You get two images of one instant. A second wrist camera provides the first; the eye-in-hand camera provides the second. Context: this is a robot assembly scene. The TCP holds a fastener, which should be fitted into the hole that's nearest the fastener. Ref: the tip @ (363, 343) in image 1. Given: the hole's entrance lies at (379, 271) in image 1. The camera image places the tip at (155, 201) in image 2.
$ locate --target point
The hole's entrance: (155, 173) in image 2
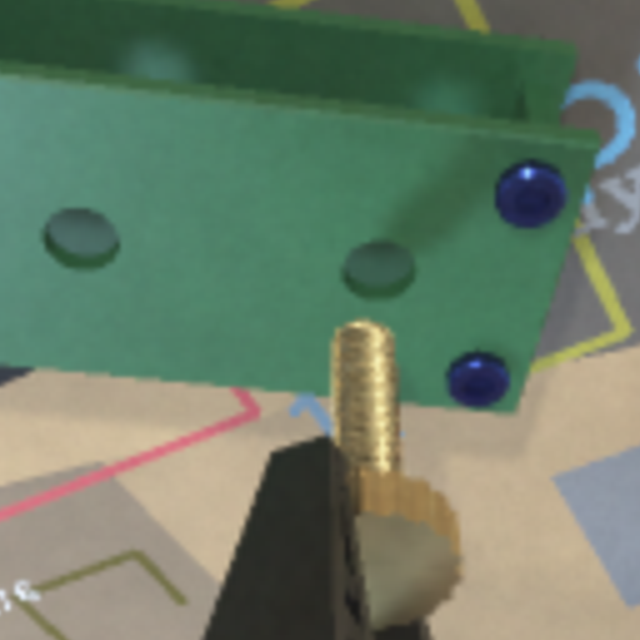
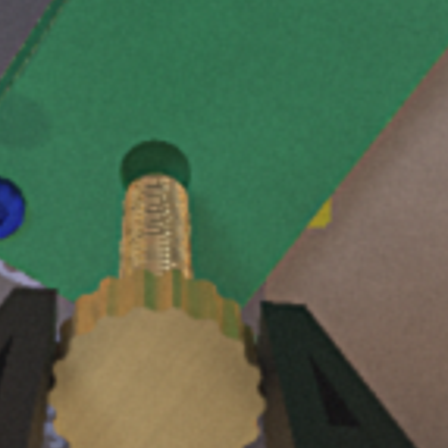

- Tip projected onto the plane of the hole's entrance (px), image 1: (360, 277)
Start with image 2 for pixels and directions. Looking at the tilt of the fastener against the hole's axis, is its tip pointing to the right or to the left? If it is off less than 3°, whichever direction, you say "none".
none
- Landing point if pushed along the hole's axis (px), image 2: (156, 155)
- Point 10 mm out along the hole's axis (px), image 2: (155, 219)
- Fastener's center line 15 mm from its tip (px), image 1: (367, 453)
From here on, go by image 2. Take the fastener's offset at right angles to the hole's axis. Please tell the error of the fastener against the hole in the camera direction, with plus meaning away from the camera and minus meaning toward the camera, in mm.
-2.0 mm
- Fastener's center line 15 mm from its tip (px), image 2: (155, 288)
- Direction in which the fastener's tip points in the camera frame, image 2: [0.04, -0.26, 0.96]
